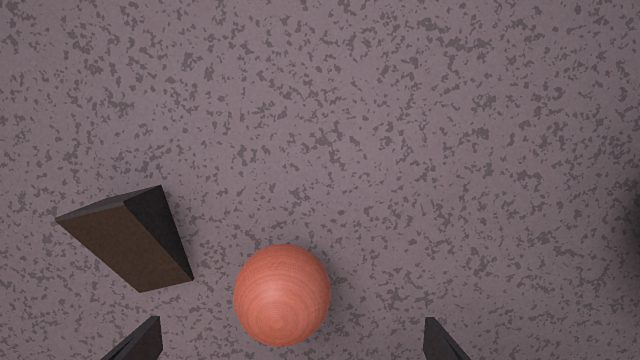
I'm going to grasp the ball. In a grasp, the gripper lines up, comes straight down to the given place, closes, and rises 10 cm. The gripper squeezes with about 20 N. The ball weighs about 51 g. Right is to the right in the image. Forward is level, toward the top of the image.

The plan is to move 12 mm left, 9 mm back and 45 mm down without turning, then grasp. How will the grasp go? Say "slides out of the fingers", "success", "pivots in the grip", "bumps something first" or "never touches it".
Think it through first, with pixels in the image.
Open fingertips: (181, 293) and (375, 294)
Their height above the table: 33 mm
Way in: clear.
The fingers overlap it by 22 mm from their tips.
Width at the pads: 52 mm
Once gripped, the pads press on it about 10° from head-on.
Weight: about 51 g
Center of mass: (283, 292), 3 mm horizontally from the middle of where it's gripped
The pads can hold that.
Answer: success

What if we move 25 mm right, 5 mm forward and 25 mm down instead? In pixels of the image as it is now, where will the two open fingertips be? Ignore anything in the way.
(238, 289) and (459, 289)

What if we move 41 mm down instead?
(198, 281) and (399, 282)

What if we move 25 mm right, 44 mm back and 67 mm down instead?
(257, 323) and (423, 324)

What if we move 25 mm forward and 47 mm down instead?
(199, 233) and (398, 233)

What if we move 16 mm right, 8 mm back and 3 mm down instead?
(204, 345) and (458, 346)

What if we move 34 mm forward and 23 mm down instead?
(178, 233) and (412, 234)
